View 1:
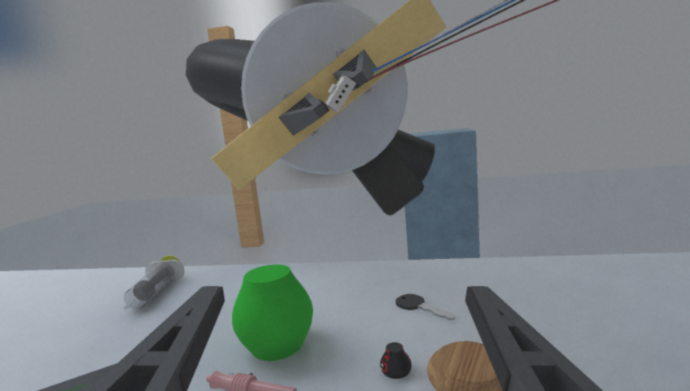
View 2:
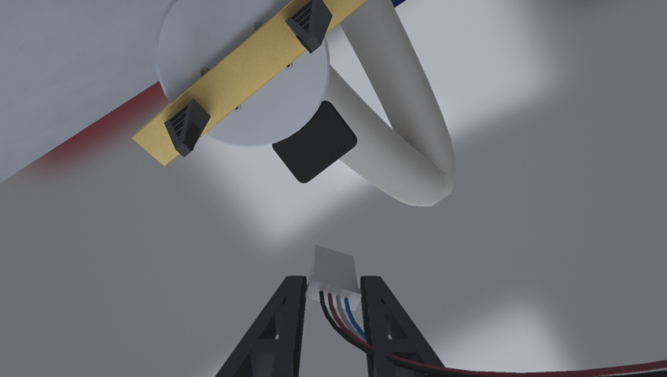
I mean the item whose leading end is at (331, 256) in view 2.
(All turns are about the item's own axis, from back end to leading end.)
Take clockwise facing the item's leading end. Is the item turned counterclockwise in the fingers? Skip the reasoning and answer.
Yes
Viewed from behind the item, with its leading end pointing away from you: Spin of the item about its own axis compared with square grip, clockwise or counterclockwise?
Clockwise
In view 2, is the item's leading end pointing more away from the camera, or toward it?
Away
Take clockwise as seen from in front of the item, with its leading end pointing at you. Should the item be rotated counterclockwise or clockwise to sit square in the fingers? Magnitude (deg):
20° clockwise
